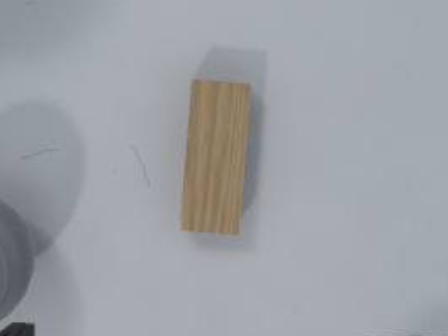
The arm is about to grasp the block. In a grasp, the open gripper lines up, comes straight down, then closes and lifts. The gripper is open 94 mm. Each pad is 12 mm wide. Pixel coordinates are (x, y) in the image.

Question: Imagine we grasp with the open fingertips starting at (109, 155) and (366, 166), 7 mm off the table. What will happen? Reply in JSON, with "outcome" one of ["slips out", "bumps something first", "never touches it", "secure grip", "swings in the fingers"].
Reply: {"outcome": "secure grip"}
